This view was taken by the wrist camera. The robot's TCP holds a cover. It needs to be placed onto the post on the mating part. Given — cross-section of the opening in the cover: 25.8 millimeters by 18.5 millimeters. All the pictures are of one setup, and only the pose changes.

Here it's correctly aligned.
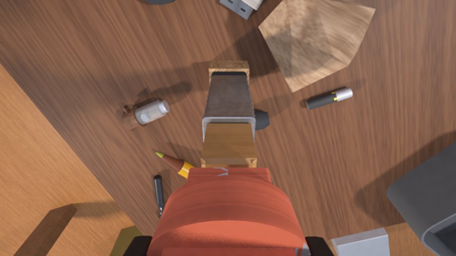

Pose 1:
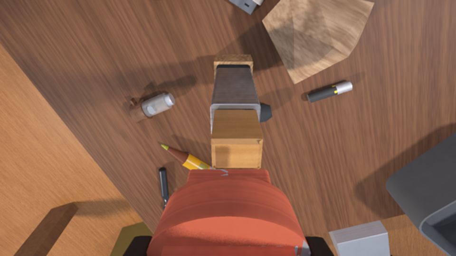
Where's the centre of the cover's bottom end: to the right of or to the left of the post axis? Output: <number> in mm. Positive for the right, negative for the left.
-4.0
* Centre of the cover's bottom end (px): [228, 192]
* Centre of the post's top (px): [236, 156]
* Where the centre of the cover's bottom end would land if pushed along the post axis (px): [228, 163]
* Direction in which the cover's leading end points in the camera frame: [0.00, -0.44, 0.90]
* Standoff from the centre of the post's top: 20.4 mm

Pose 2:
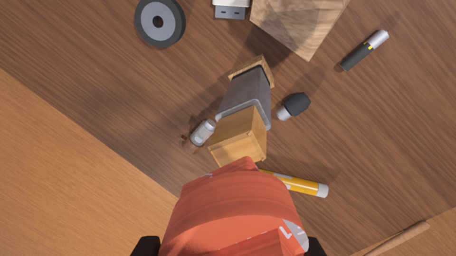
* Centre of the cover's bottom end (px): [228, 190]
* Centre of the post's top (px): [236, 154]
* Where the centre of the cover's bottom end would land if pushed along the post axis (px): [235, 159]
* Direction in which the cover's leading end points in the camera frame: [0.00, -0.49, 0.87]
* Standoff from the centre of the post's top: 23.2 mm

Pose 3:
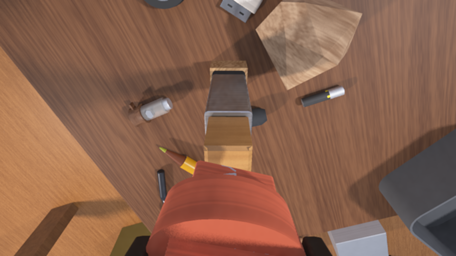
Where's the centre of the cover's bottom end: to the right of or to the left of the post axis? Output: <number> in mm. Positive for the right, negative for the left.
0.1
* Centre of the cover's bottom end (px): [228, 190]
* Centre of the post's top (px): [228, 161]
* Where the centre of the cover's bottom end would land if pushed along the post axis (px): [228, 155]
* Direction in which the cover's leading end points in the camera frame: [0.00, -0.50, 0.87]
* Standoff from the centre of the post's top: 25.3 mm

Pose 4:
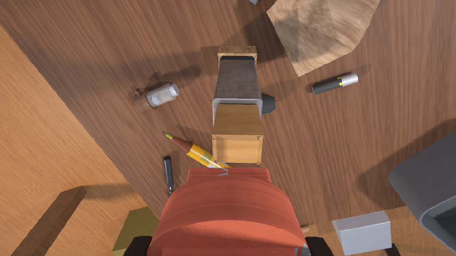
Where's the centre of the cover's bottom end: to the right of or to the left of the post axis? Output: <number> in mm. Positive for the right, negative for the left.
-3.6
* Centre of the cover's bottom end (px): [228, 190]
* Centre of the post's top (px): [237, 151]
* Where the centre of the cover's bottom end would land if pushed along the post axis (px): [230, 154]
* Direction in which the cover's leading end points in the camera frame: [0.00, -0.49, 0.87]
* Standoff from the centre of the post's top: 24.1 mm

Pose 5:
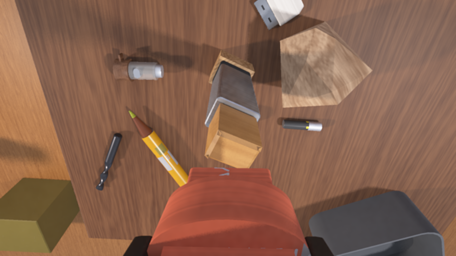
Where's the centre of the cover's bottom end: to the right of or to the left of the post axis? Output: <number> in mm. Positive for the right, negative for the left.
-1.8
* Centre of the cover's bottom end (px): [229, 190]
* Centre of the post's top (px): [233, 153]
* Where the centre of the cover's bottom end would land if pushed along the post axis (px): [229, 155]
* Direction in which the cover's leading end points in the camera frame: [0.02, -0.48, 0.88]
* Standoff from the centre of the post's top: 25.4 mm

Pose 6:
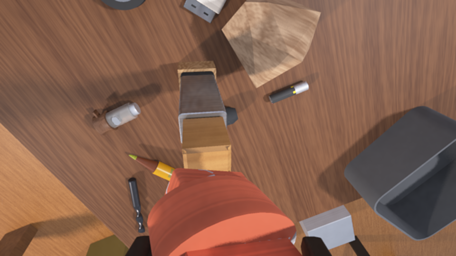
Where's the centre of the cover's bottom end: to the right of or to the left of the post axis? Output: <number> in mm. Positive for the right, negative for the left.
-4.4
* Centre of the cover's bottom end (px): [201, 194]
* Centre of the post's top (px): [207, 163]
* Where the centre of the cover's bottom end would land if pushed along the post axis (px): [198, 157]
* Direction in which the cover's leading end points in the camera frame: [-0.45, -0.44, 0.78]
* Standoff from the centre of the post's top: 26.6 mm

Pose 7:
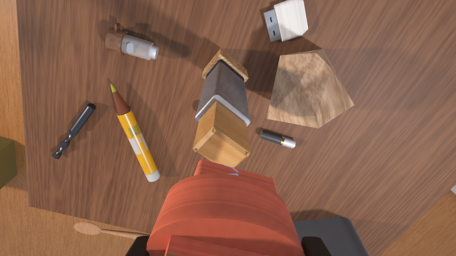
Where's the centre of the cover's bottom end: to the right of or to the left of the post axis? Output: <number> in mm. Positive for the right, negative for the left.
3.9
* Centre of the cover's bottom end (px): [228, 190]
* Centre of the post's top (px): [221, 153]
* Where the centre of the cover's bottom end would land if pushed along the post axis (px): [228, 153]
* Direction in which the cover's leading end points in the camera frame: [0.00, -0.49, 0.87]
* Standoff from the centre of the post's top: 27.0 mm
